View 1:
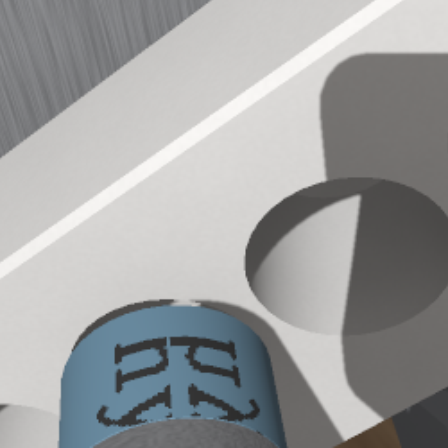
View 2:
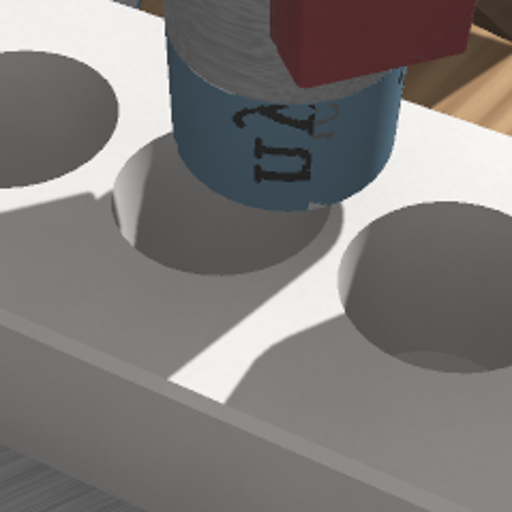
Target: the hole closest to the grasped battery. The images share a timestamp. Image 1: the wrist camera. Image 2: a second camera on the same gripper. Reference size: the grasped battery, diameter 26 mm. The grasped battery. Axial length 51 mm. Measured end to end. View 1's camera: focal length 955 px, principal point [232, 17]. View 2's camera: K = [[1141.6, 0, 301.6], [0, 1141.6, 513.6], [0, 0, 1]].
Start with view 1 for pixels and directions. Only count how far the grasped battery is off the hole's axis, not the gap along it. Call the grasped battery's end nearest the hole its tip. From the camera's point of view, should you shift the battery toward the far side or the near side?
The far side
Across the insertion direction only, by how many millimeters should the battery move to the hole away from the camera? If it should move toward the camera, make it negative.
+8.0 mm
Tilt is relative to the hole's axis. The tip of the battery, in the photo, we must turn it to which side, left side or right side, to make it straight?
right
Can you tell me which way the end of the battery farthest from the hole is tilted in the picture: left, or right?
Right
